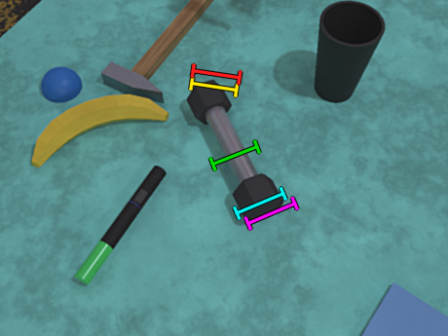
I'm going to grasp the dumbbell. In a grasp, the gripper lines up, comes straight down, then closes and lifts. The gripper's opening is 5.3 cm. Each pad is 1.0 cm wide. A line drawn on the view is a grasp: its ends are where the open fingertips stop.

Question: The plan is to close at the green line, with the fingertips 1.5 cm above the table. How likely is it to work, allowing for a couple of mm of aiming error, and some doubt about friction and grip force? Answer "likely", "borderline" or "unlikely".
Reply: likely
